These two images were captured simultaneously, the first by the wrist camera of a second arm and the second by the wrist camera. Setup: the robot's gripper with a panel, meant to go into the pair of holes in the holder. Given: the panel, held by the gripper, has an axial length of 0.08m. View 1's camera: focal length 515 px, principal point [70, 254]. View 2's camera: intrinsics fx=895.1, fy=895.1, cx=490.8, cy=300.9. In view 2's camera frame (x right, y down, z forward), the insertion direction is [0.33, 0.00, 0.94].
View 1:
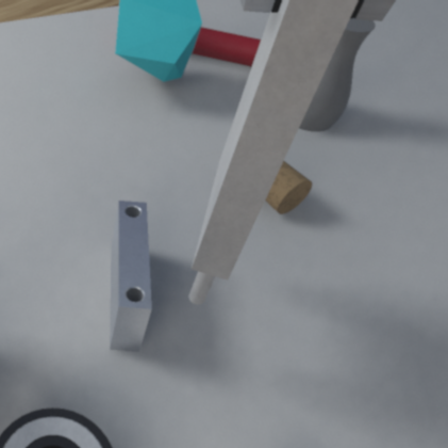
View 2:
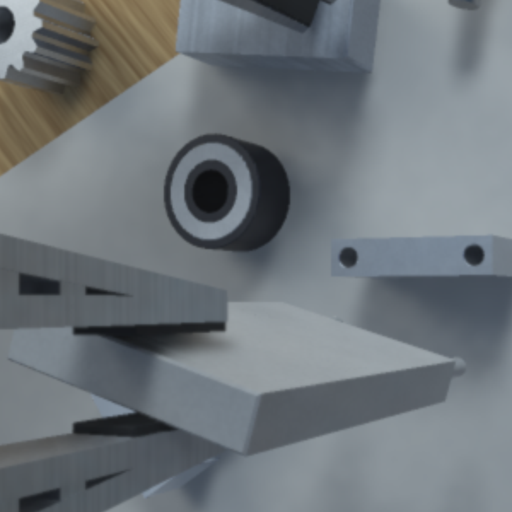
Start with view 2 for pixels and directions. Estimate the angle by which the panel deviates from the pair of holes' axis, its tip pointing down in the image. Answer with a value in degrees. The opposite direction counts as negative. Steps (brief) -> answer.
Tip at [396, 346]
50 mm back along its center line: [260, 360]
If it were straight, that would be at [260, 360]
The difference has a component of 0.0 px down in the image
At about 6.25 px/mm, that's 0.0 / 6.25 = 0.0 mm
Its rear end leans asin(0.0 / 50) = 0° that way
Final answer: 0

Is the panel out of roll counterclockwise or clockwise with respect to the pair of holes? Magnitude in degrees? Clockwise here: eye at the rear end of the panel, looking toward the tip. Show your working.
Across its tip, its midline runs from [393, 354] to [398, 337]
Matched to the pair of holes, that would run from [396, 355] to [396, 336]
So it's rolled about 16° clockwise
Final answer: 16° clockwise

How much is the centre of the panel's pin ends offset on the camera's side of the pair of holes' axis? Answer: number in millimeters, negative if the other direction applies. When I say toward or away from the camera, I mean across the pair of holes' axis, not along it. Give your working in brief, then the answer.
View 2: tip at [396, 346], pair of holes at [409, 256]
View 1: tip at [206, 256], pair of holes at [133, 250]
Let g be the gap along the axis, d the offset away from view 2's camera, and s the offset downward in view 2
s ≈ 19.1 mm
In view 2 it looks 0.7 mm out along the axis: 0.42 g + 0.9 d - 0.11 s = 0.7
In view 1 it looks 2.3 mm out along the axis: 0.66 g - 0.74 d + 0.13 s = 2.3
Solving: g = 2.1 mm, d = 2.1 mm
Final answer: -2.1

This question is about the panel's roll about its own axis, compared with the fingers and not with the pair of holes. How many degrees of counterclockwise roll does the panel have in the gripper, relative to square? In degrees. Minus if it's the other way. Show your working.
Across its tip, its midline runs from [393, 354] to [398, 337]
Square in the fingers, that would run from [396, 355] to [396, 336]
So it's rolled about 16° clockwise
Final answer: -16

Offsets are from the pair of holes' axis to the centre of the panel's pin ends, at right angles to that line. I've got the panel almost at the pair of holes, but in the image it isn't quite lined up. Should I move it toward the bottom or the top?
top
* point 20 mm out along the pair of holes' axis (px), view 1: [145, 196]
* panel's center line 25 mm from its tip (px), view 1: [234, 187]
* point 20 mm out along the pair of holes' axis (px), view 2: [365, 251]
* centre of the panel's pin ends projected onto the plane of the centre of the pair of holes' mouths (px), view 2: [400, 345]
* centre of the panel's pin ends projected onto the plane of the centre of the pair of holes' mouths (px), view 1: [204, 261]

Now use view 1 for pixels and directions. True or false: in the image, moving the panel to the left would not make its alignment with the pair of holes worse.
True
